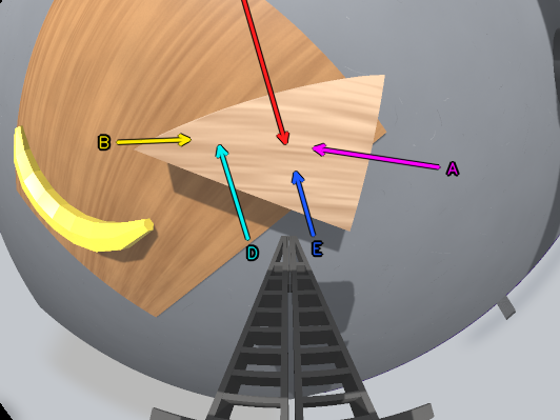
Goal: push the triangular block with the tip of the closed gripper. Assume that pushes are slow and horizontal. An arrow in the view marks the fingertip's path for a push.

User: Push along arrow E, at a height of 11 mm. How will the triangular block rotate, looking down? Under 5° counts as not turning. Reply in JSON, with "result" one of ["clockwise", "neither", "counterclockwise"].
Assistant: {"result": "counterclockwise"}
